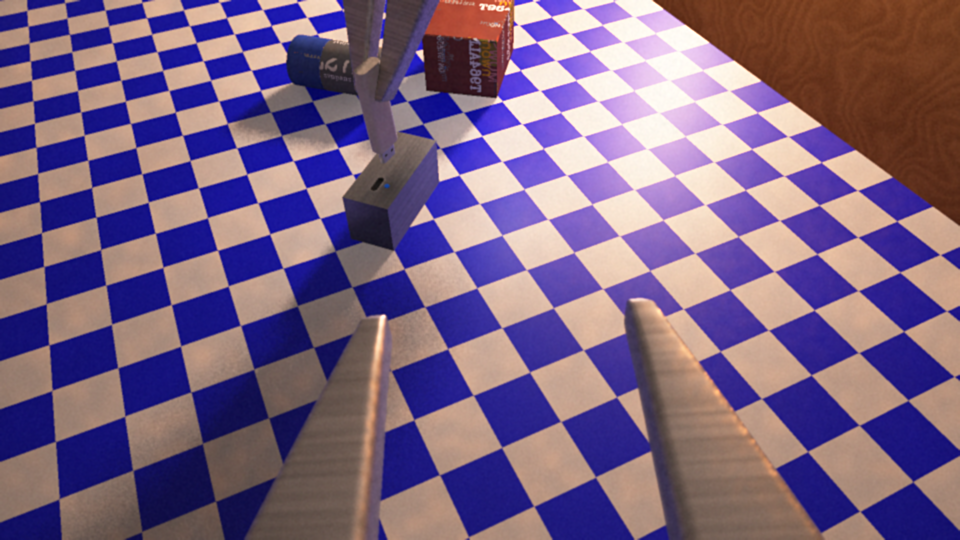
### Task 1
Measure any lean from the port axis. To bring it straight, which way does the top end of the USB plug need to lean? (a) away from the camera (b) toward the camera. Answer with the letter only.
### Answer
a
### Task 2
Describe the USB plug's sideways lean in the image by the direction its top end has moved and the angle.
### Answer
Left, 4°
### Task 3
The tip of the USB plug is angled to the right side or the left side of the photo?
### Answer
It is angled to the right side.
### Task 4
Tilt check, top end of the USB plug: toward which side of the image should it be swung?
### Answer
Right
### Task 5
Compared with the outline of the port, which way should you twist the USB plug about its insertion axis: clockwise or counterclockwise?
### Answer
Twist it counterclockwise.
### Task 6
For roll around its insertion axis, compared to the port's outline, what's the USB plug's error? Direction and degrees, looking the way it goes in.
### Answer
Clockwise 13°
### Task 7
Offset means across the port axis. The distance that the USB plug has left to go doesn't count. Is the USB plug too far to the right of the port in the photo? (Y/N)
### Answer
Y
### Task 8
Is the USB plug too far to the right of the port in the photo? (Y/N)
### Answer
Y
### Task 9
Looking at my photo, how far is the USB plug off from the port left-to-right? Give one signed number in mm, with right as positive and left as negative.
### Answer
+5.8 mm
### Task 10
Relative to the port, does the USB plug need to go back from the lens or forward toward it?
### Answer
Forward toward the lens, 8.1 mm.
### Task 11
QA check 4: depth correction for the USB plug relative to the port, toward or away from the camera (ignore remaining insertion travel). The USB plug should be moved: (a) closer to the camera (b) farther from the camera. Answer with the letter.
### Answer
a
